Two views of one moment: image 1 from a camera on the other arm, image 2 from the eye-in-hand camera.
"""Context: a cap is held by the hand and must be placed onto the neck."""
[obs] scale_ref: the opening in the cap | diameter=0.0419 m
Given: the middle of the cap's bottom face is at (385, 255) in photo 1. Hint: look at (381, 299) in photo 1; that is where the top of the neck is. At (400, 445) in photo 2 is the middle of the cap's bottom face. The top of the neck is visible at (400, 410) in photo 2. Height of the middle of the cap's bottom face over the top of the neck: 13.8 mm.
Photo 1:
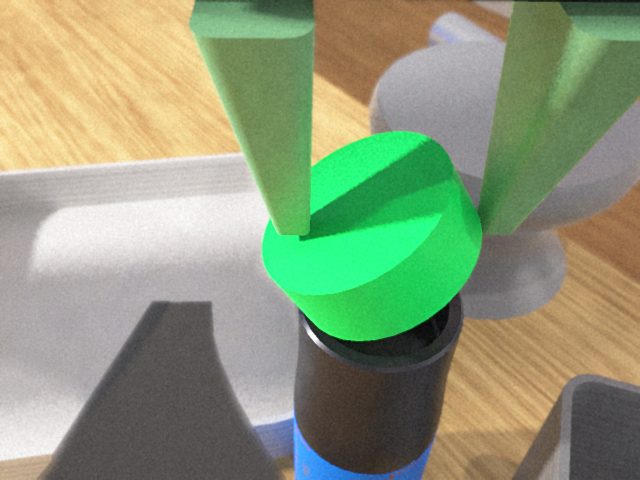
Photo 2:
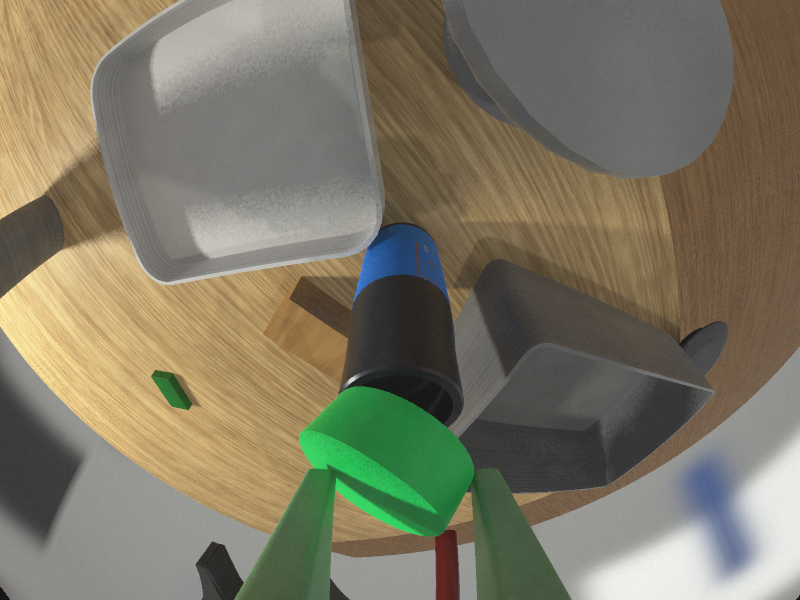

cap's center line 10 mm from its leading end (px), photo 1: (366, 228)
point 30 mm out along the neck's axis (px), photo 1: (394, 206)
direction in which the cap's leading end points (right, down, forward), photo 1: [0.49, 0.62, 0.61]
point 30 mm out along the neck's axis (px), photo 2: (400, 499)
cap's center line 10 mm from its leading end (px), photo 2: (381, 471)
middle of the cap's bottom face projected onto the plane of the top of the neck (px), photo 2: (400, 407)
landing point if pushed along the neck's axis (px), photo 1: (380, 295)

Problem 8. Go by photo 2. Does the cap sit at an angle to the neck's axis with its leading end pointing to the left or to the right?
right

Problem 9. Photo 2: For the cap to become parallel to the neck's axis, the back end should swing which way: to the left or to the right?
right

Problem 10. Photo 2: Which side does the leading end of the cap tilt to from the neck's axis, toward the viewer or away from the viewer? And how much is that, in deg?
1° away

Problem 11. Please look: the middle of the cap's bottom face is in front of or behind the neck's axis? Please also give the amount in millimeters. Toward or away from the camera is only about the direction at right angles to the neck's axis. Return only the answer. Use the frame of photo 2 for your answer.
2 mm in front
